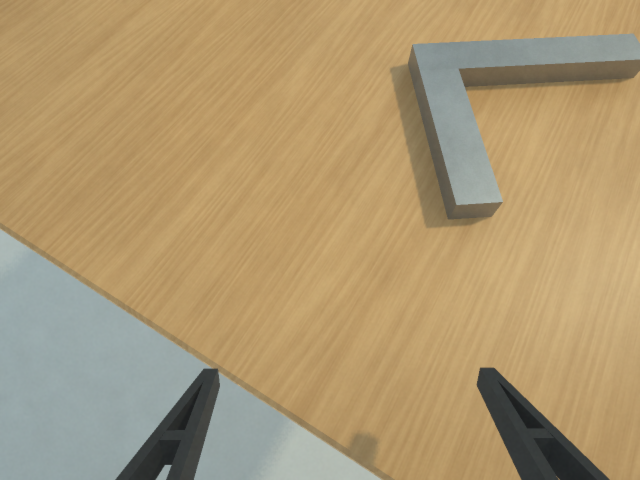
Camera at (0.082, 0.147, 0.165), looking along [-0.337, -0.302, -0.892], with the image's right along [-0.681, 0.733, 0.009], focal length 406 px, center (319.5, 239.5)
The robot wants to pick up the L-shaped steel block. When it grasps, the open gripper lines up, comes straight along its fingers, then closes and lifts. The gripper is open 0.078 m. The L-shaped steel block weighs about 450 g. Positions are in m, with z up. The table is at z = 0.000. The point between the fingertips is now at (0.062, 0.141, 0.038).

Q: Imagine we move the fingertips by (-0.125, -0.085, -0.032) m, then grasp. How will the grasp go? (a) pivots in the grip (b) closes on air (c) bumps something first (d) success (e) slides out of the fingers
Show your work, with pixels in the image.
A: Open fingertips: (305, 96) and (450, 96)
Their height above the table: 0.006 m
Way in: a finger hits the L-shaped steel block at (458, 105).
Answer: c

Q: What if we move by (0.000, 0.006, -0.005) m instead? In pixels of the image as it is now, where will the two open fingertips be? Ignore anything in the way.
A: (234, 392) and (488, 391)

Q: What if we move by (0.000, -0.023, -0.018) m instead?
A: (187, 338) and (406, 338)
